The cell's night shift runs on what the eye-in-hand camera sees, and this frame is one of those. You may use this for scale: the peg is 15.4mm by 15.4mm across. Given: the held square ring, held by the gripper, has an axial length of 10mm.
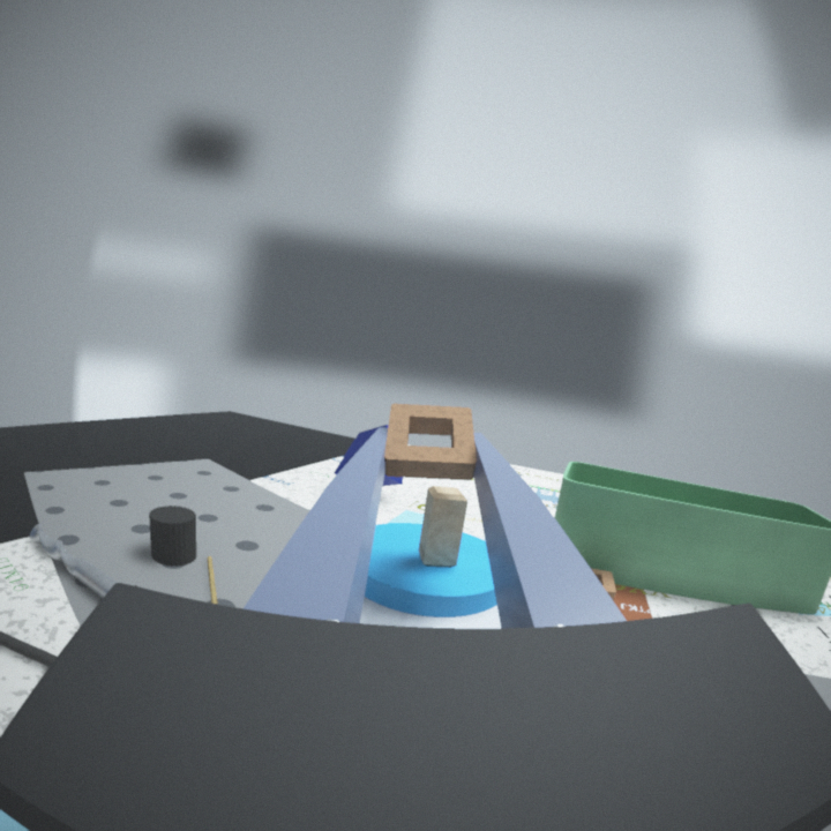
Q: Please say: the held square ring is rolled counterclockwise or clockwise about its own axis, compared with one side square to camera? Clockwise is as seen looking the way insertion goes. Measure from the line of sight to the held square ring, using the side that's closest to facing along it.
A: Counterclockwise
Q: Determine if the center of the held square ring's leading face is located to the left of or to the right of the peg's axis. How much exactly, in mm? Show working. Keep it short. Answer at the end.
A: Leading end at (429, 449), peg at (448, 490)
Gap along the axis ≈ 18.8 mm
Pushed straight on, it lands at (423, 492)
Its miss has a component of 24.1 px left
Scale that way ≈ 2.3 px/mm
Offset = 24.1 / 2.3 = 10.5 mm
Answer: 10.5 mm left
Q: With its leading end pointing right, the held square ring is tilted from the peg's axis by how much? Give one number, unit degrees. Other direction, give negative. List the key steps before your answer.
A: Leading end at (429, 449)
10 mm back along its center line: (431, 430)
If it were straight, that would be at (433, 425)
The difference has a component of 0.7 px left
At about 2.46 px/mm, that's 0.7 / 2.46 = 0.3 mm
Its top leans asin(0.3 / 10) = 2° that way, so its leading end points right
Answer: 2
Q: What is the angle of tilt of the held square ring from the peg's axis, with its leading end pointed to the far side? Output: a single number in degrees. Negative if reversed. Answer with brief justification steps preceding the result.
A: If it were straight, the held square ring would be seen about 80° from end-on
It's seen about 48° from end-on
Its top leans 80 - 48 = 32° to the near side, so its leading end points to the far side
Answer: 32
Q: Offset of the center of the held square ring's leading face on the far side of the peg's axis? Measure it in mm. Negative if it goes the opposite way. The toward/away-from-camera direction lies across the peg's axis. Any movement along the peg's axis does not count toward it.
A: -9.6
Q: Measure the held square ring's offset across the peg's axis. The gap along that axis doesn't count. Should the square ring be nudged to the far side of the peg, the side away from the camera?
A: Yes
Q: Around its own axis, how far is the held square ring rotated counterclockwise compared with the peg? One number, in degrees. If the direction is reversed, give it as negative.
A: -7
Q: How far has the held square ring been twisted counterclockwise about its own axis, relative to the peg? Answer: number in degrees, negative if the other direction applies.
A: -7
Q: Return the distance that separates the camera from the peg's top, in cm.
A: 19.4 cm
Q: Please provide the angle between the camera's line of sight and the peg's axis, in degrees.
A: 75
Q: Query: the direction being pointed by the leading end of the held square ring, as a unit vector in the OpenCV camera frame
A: [-0.05, 0.77, 0.63]
